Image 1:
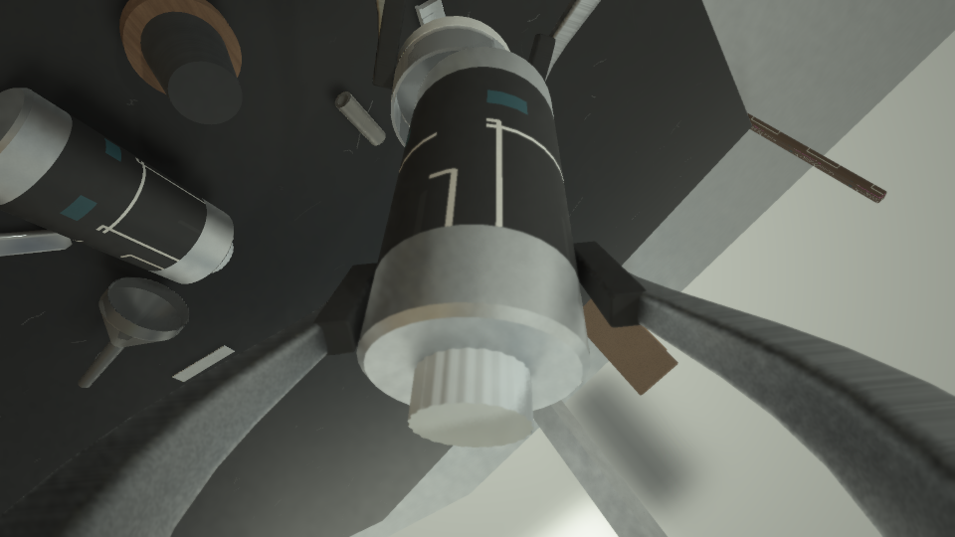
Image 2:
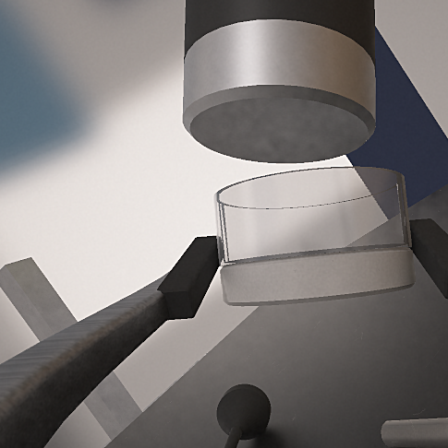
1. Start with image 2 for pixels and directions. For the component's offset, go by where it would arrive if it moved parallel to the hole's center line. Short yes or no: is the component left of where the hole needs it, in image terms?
Yes
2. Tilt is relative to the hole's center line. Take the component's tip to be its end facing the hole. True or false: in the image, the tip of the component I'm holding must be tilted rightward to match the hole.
True
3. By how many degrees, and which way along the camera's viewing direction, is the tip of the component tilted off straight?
2° toward the camera
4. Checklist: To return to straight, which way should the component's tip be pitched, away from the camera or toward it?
The tip should be pitched 2° away from the camera.
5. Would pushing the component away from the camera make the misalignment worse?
No
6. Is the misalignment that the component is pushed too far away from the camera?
No
